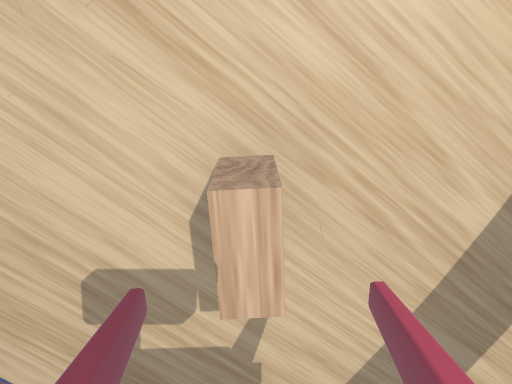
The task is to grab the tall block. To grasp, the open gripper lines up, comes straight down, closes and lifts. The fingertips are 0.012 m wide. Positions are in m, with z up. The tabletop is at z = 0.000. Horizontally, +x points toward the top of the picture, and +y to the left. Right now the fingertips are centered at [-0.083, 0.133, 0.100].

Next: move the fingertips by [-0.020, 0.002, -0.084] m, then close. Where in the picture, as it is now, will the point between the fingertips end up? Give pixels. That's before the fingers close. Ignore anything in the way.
[251, 240]

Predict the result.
It's held firmly, and lifts cleanly.

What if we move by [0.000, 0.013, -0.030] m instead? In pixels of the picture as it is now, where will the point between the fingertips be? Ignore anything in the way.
[228, 255]

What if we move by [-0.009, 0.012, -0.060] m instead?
[233, 242]

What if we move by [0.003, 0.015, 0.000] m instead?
[214, 290]
